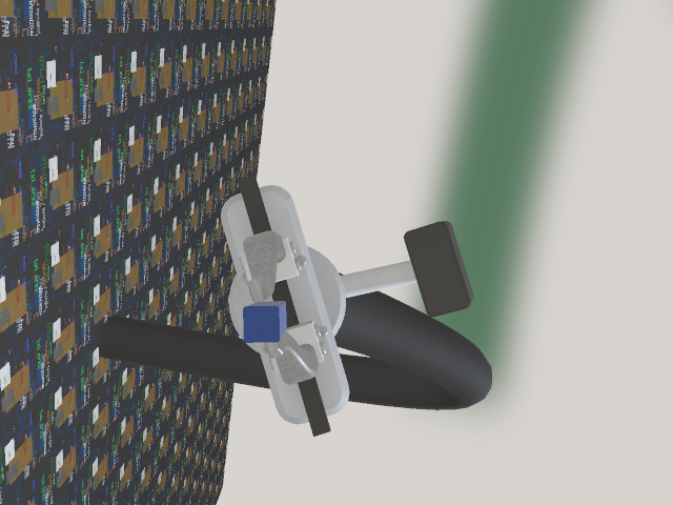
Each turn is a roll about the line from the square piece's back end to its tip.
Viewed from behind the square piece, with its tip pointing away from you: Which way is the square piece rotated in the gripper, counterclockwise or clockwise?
Counterclockwise
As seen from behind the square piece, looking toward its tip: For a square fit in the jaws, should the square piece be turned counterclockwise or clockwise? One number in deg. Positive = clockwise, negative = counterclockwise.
16
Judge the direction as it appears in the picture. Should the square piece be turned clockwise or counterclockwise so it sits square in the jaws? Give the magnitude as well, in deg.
16° counterclockwise
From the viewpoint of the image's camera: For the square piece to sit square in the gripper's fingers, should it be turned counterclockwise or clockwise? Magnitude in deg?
16° counterclockwise
